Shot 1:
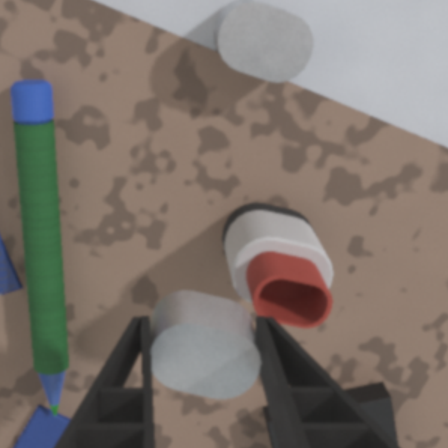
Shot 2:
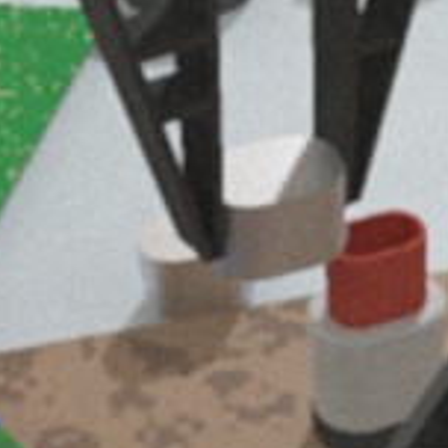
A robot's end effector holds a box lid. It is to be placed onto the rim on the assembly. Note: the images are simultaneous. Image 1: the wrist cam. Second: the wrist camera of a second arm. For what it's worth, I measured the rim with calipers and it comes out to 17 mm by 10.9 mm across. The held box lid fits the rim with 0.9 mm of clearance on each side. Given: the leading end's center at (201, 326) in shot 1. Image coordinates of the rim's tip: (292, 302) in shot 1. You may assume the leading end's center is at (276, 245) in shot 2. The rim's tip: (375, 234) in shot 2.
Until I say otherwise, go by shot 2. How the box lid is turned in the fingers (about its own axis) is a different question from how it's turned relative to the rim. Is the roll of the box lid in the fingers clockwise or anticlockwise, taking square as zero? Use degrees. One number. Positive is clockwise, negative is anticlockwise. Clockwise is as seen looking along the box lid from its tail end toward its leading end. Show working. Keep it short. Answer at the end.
Across its leading end, its midline runs from (209, 262) to (341, 229)
Square in the fingers, that would run from (217, 272) to (333, 220)
So it's rolled about 14° clockwise
So: 14

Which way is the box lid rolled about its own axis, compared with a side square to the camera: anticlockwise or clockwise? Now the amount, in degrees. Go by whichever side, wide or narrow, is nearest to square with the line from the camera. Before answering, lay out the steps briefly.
Across its leading end, its midline runs from (209, 262) to (341, 229)
Square to the camera, that would run from (206, 249) to (346, 241)
So it's rolled about 18° anticlockwise
So: anticlockwise, 18 degrees

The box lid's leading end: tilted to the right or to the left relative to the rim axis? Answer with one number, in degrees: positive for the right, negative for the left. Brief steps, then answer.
Leading end at (276, 245)
10 mm back along its center line: (273, 192)
If it were straight, that would be at (273, 191)
The difference has a component of 0.8 px to the right
At about 6.85 px/mm, that's 0.8 / 6.85 = 0.1 mm
Its tail end leans asin(0.1 / 10) = 1° that way, so its leading end points to the left
So: -1

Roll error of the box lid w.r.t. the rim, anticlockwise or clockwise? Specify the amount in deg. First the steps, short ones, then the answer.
Across its leading end, its midline runs from (209, 262) to (341, 229)
Matched to the rim, that would run from (210, 264) to (340, 227)
So it's rolled about 2° clockwise
So: clockwise, 2 degrees

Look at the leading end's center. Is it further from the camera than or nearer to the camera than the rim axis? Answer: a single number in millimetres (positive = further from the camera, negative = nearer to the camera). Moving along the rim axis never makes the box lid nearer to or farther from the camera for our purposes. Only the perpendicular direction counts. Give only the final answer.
-12.6

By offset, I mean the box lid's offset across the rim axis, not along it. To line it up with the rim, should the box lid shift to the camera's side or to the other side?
the other side

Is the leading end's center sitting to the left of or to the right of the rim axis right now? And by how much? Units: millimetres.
left, 15.4 mm

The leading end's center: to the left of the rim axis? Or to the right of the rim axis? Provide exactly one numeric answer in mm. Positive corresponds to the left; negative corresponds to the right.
15.4
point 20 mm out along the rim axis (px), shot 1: (310, 347)
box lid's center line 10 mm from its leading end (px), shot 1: (203, 351)
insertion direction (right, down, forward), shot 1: [0.02, -0.39, 0.92]
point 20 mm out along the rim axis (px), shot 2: (373, 129)
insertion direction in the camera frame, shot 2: [-0.04, 0.81, 0.58]
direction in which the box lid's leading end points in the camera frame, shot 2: [-0.06, 0.79, 0.61]
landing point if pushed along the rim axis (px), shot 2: (279, 286)
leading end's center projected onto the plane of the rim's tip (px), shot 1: (199, 309)
